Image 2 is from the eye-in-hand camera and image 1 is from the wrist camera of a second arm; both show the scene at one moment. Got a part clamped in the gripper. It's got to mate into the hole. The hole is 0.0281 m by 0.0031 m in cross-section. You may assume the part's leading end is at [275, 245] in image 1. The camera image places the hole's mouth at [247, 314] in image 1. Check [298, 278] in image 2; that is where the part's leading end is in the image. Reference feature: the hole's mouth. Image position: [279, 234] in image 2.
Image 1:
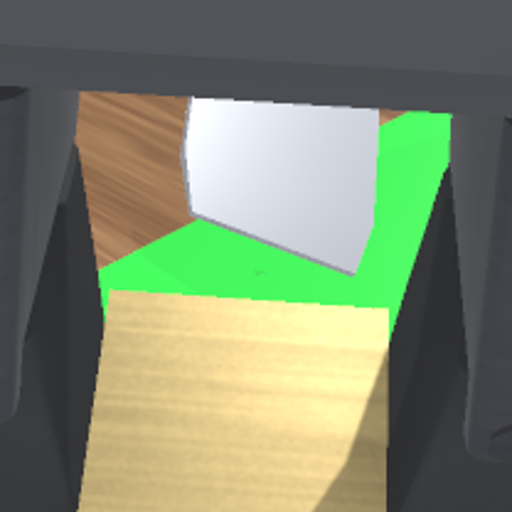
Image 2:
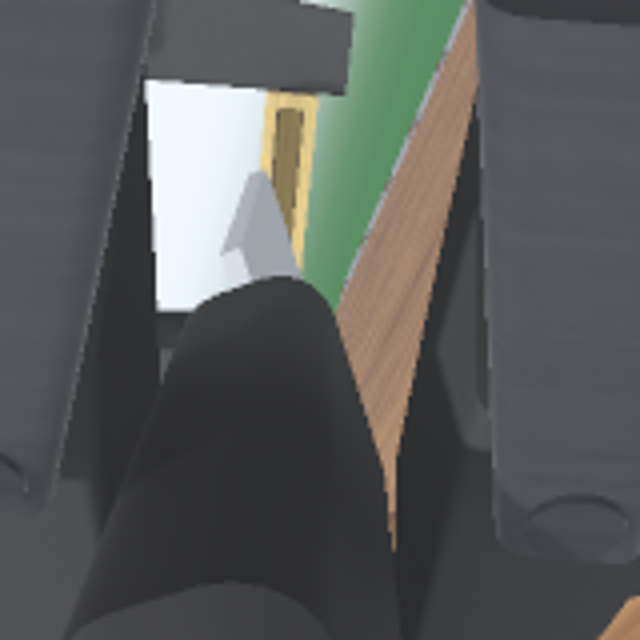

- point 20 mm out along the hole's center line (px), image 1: [258, 173]
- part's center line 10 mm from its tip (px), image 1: [281, 178]
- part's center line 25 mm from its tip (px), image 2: [293, 334]
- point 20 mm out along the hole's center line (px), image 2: [275, 265]
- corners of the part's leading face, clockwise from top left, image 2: [262, 182], [270, 179], [332, 369], [325, 371]
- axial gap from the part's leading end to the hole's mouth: 11.7 mm
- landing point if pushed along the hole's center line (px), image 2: [299, 259]
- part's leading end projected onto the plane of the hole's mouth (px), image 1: [269, 328]
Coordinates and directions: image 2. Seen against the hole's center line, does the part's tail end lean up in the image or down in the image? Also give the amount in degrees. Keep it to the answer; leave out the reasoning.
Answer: 1 degree down
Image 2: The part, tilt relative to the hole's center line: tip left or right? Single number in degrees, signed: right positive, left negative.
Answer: +1
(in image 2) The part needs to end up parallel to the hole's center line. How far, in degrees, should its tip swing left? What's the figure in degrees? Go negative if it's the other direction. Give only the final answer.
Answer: +1
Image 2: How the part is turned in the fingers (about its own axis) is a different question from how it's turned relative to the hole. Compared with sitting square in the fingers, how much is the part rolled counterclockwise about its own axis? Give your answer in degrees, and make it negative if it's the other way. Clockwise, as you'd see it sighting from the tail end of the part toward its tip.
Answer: +23
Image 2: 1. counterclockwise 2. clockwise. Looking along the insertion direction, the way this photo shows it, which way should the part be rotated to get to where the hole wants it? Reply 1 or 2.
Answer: 2
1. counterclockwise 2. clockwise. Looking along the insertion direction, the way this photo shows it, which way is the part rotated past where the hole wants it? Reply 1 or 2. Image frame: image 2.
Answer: 1
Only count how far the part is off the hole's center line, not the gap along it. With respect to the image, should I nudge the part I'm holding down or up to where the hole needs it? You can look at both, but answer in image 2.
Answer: up
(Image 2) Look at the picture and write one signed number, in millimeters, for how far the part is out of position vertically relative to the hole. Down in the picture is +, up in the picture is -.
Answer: +2.9 mm
